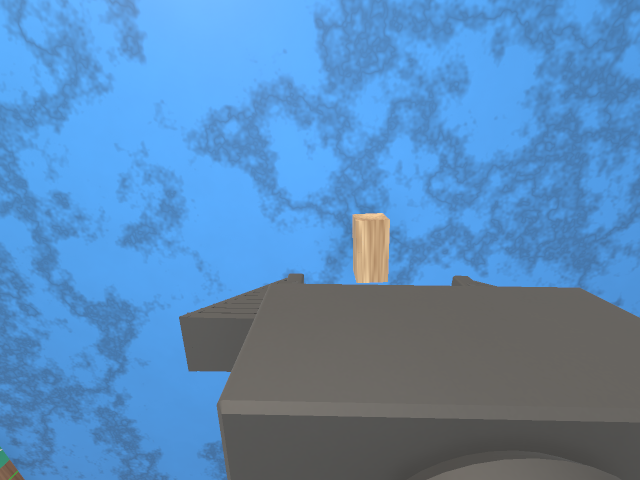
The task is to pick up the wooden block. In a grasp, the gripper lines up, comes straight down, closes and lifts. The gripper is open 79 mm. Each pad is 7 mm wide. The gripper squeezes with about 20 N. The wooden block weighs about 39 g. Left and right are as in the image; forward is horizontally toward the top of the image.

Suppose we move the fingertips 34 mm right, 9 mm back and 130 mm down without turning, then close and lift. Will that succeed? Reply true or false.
true

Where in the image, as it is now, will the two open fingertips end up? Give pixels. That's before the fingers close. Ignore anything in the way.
[346, 233] and [423, 234]
